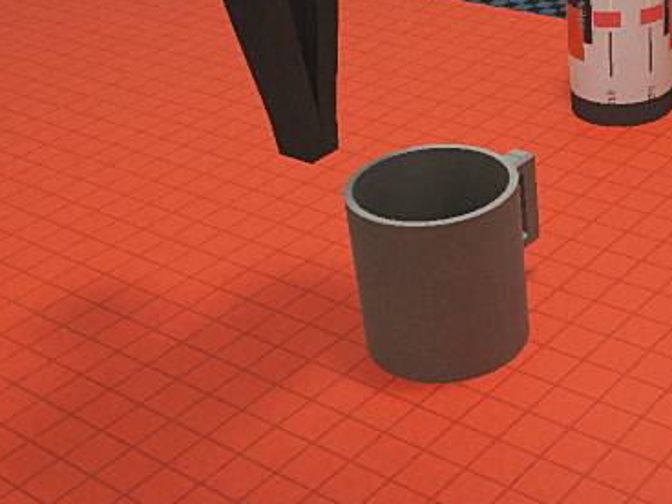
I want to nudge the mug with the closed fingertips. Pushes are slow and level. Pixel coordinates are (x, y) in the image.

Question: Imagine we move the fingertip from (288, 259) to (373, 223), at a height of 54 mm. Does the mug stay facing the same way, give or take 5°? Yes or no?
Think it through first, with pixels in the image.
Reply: In the image, it goes mostly right.
The center of mass is at (449, 266). Projected to the push's height, it's at (445, 223).
The push's line passes above the center of mass.
Pushing right, above the center of mass, turns it clockwise.
Answer: No
